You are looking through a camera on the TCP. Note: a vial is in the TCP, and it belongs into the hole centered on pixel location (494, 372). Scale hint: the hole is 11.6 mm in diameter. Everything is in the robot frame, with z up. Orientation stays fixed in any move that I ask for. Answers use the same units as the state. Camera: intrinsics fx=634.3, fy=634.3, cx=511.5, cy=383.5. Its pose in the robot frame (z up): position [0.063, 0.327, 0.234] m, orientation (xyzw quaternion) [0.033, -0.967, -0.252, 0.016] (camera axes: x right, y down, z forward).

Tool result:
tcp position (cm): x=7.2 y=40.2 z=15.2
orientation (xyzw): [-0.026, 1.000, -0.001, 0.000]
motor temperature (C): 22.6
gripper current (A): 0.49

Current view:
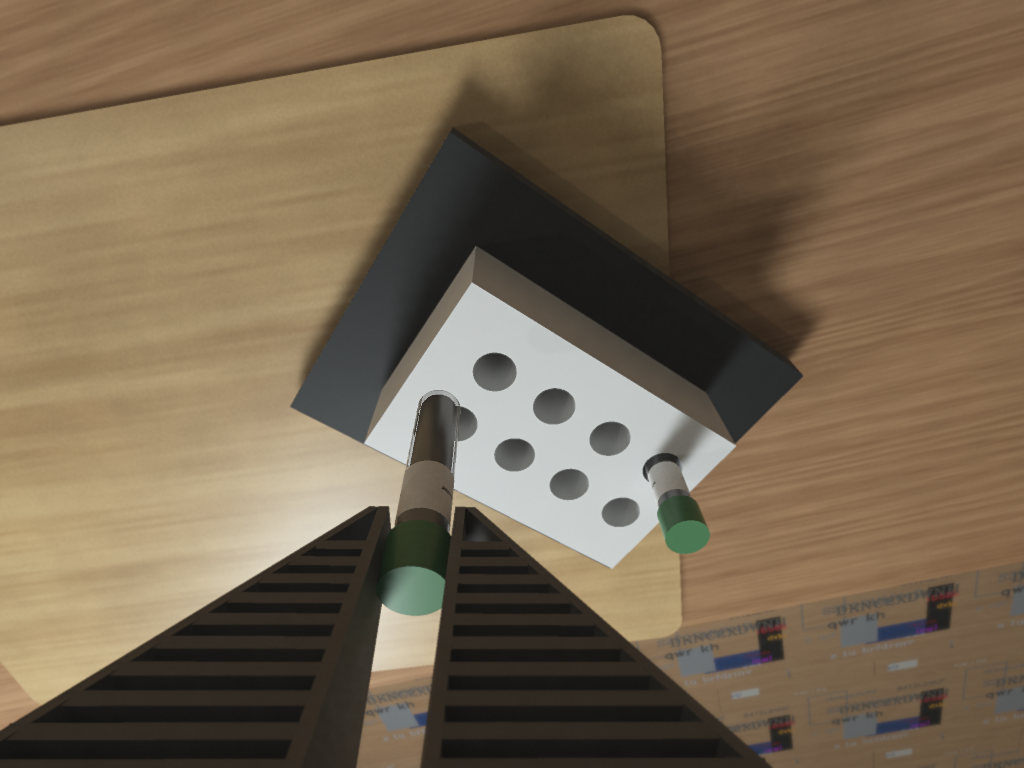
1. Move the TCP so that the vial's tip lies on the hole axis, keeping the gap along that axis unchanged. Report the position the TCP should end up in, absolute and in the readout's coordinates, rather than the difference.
x=6.0 y=40.8 z=15.2
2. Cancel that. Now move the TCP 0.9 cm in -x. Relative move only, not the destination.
x=-0.9 y=0.0 z=0.0
